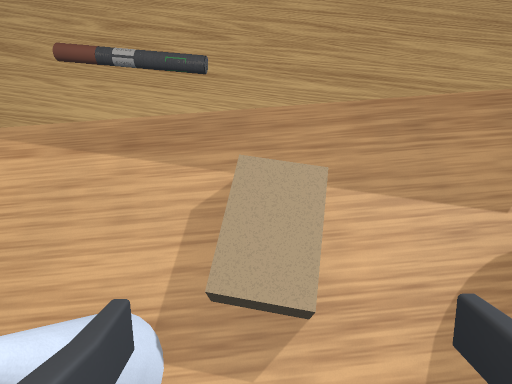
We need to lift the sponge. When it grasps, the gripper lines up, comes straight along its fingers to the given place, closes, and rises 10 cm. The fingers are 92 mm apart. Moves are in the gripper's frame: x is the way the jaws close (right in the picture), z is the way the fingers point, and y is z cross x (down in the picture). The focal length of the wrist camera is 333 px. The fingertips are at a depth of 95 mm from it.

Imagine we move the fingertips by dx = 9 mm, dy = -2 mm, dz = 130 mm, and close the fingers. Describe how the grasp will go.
It's held firmly, and lifts cleanly.
